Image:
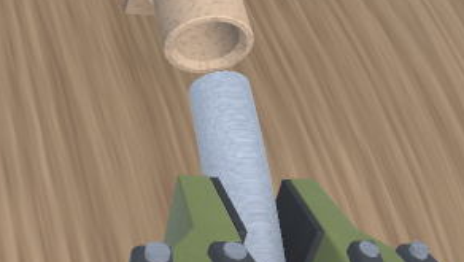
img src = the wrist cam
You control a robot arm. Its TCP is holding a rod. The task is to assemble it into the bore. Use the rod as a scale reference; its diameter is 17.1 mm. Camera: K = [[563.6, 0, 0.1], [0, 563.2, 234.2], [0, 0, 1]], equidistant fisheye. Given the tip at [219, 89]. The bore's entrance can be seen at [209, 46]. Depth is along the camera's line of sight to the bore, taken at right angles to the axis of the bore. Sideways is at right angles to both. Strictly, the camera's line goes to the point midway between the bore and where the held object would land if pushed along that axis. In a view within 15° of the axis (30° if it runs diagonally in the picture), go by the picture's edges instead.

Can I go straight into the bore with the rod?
Yes. It's lined up and straight, so push it straight in.
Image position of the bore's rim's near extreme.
[204, 27]
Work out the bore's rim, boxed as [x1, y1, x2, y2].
[177, 25, 240, 66]
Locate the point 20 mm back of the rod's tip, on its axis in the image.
[232, 155]
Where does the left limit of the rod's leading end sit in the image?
[188, 95]
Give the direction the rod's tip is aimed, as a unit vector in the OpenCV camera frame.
[0.00, -0.94, 0.34]
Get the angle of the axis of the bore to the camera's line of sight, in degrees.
54
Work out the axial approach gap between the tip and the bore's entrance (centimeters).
1.46
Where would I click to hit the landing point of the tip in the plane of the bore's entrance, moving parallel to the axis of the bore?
[209, 46]
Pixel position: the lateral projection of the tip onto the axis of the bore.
[218, 89]
